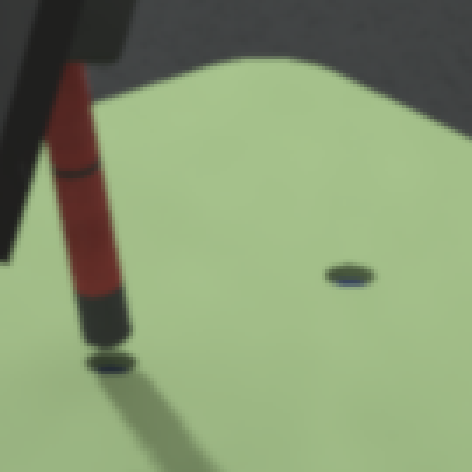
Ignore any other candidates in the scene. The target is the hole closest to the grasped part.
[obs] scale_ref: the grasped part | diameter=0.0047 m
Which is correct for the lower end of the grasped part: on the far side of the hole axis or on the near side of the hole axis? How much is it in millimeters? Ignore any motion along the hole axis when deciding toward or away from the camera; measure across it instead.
1.1 mm to the near side

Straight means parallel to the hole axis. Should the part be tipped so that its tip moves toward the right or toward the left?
Its tip should move toward the left.

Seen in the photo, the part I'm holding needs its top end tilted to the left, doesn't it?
No

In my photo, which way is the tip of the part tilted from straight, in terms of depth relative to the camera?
Away from the camera
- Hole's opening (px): x=111, y=362
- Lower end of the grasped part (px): x=108, y=340
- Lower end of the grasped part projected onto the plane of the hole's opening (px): x=108, y=367
